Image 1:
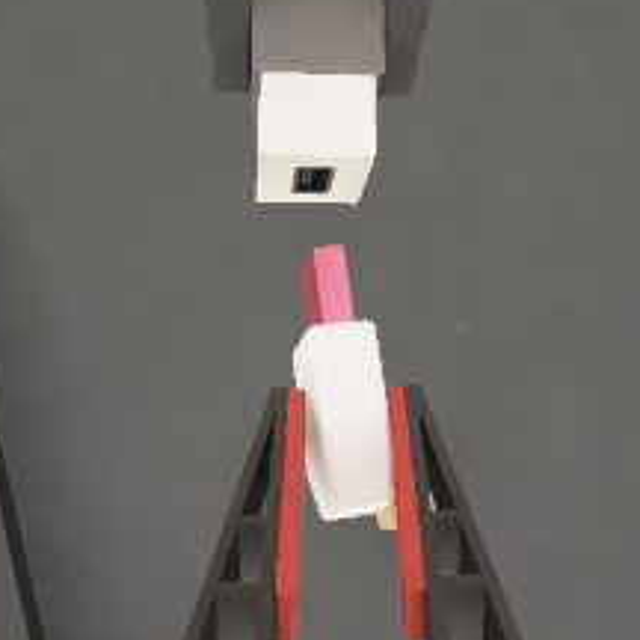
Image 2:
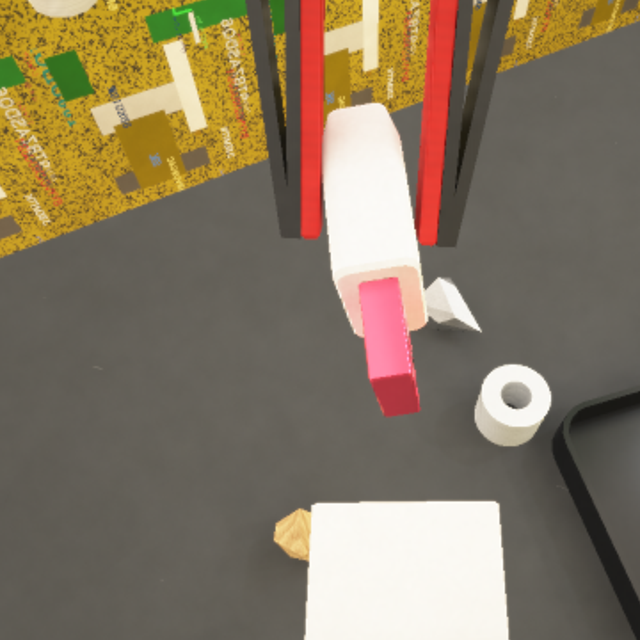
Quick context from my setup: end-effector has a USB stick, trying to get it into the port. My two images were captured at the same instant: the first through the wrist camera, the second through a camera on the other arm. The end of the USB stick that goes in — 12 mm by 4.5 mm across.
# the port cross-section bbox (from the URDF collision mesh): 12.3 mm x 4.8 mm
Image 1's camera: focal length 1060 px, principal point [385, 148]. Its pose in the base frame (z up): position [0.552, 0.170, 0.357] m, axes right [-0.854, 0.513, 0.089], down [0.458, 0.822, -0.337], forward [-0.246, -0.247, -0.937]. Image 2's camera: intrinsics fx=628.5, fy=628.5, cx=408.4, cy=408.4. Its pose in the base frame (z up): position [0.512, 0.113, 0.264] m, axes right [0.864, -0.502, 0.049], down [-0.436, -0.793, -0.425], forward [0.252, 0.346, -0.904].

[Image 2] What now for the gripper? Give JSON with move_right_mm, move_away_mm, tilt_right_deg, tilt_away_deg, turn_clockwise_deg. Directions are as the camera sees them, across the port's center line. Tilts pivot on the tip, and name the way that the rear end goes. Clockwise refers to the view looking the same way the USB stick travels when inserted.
{"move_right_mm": 0.8, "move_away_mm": 5.2, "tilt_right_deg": 7, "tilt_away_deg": 5, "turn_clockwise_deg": -6}
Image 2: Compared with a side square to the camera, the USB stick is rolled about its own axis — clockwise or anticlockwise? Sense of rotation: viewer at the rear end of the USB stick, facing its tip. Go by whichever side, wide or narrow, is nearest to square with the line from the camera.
clockwise
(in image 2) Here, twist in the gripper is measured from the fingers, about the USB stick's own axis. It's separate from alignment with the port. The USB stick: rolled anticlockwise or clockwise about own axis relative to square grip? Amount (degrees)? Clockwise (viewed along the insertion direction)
clockwise, 11.5°
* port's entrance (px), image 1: [312, 180]
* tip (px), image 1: [321, 259]
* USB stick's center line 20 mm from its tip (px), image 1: [339, 392]
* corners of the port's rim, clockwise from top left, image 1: [300, 167], [331, 168], [324, 192], [295, 192]
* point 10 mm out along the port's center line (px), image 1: [313, 241]
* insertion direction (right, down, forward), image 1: [-0.03, -0.94, 0.34]
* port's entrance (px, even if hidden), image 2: [405, 533]
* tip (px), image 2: [397, 398]
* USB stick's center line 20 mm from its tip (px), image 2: [377, 248]
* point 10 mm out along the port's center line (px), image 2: [404, 448]
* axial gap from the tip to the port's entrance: 14.1 mm
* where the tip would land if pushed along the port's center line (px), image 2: [398, 521]
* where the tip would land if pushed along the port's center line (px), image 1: [320, 170]
